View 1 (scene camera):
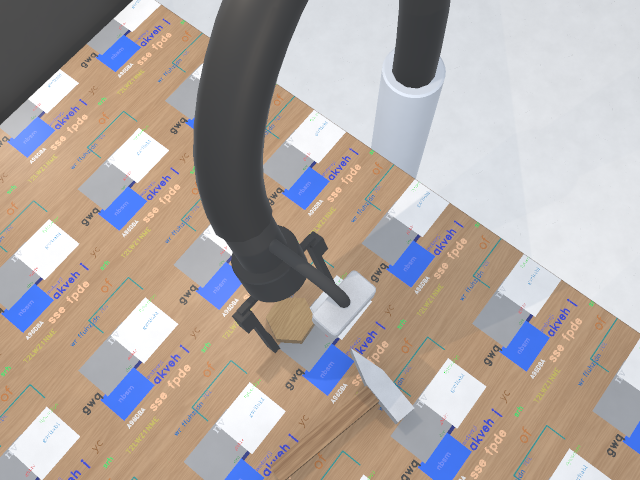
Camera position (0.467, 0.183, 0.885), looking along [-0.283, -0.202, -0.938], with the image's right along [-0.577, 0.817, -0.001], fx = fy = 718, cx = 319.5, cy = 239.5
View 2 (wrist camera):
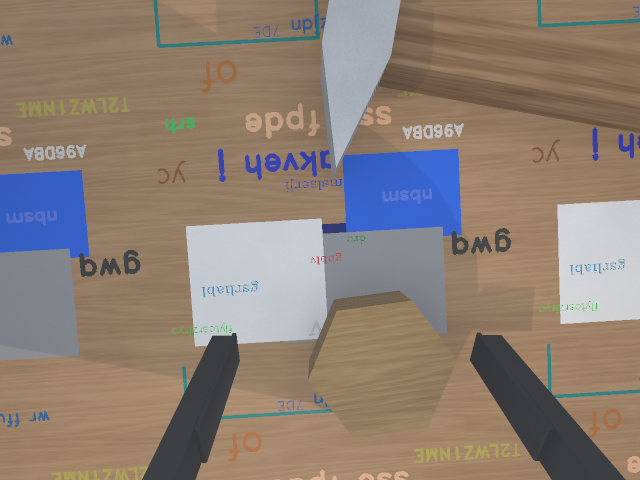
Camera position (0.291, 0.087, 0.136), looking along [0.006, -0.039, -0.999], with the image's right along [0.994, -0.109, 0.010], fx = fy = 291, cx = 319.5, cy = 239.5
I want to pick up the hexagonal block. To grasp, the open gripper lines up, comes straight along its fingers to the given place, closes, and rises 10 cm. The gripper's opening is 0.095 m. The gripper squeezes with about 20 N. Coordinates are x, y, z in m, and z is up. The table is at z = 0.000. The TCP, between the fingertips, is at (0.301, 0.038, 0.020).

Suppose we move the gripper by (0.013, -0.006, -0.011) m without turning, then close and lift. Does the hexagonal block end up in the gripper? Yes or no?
Yes

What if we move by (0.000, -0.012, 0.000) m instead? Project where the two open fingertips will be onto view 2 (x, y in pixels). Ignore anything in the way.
(242, 376) and (475, 375)

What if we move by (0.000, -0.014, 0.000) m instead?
(242, 380) and (475, 379)

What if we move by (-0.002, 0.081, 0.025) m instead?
(176, 119) and (486, 121)
